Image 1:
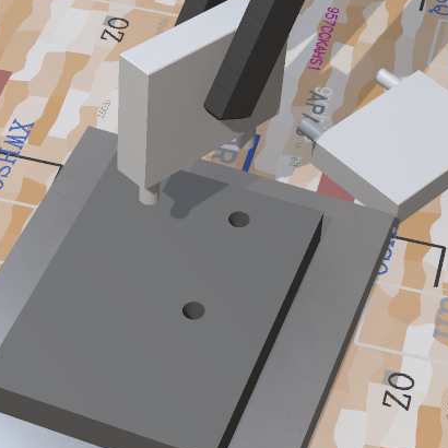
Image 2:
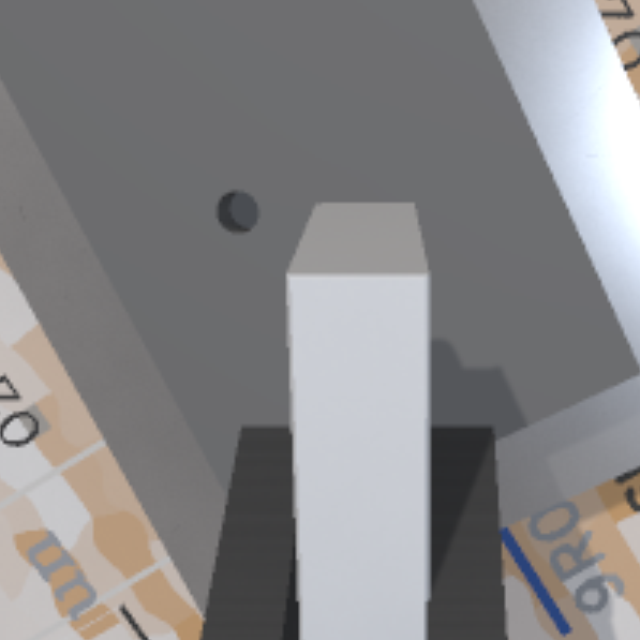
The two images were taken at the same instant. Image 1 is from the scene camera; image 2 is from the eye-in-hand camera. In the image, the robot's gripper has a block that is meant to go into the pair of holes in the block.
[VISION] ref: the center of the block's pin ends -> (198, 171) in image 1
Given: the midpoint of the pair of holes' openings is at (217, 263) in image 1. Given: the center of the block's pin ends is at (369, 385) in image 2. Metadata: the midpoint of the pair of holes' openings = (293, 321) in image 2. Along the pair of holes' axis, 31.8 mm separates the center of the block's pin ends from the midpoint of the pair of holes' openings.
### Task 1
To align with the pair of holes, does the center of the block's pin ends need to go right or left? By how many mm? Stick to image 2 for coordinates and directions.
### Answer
left, 16.4 mm

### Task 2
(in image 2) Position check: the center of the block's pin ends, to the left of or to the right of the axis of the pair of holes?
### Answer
right

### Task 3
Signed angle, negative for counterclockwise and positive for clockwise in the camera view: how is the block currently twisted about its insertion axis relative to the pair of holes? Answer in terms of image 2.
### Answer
25.7°

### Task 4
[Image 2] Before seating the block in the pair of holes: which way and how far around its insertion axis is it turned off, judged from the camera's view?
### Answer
clockwise 25.7°

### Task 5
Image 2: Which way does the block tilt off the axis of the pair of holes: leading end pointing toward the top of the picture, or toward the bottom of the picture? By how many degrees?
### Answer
up, 5.7 degrees

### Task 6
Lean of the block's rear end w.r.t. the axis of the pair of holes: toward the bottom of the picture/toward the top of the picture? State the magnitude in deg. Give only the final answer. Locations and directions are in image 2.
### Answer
down, 5.7 degrees

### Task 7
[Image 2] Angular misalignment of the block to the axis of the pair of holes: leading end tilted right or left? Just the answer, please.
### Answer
left

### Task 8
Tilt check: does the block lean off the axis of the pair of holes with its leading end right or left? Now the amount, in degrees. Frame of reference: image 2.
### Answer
left, 2.7 degrees

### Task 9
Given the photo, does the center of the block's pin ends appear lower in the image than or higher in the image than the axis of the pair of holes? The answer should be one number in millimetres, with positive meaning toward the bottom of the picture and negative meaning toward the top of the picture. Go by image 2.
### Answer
+5.4

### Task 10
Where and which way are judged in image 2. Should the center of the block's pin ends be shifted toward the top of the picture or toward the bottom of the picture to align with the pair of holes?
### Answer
up

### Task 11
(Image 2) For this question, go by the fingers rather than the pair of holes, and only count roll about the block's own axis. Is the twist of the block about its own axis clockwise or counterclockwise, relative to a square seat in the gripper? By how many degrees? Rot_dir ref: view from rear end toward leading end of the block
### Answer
clockwise, 0.1 degrees
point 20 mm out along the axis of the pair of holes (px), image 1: (218, 227)
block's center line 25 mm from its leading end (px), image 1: (202, 115)
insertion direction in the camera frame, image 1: [-0.01, 0.63, 0.78]
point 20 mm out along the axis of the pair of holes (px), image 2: (278, 339)
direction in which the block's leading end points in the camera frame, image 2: [-0.05, -0.28, 0.96]
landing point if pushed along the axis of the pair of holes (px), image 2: (379, 349)
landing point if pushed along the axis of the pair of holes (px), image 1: (197, 230)

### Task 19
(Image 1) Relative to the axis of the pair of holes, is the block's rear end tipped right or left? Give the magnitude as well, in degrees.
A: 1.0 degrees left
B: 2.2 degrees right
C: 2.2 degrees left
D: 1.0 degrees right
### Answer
B

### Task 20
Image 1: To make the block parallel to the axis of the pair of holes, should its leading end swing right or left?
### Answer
right
